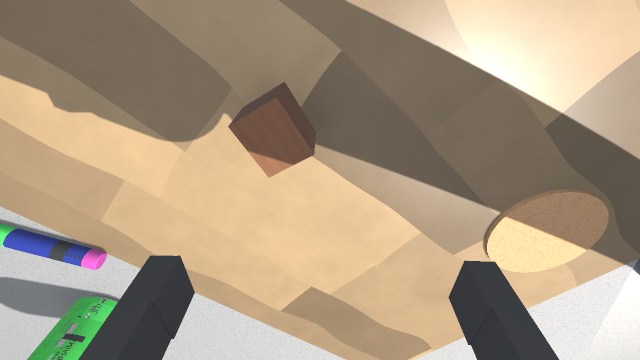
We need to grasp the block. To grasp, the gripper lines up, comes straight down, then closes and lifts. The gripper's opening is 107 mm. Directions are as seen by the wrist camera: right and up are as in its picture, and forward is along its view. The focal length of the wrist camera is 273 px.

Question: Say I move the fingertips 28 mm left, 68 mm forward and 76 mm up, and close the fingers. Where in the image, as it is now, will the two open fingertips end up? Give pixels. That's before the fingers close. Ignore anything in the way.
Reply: [194, 121] and [359, 124]

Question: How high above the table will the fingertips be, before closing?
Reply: 8 mm

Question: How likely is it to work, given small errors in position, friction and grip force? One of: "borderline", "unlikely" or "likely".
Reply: likely
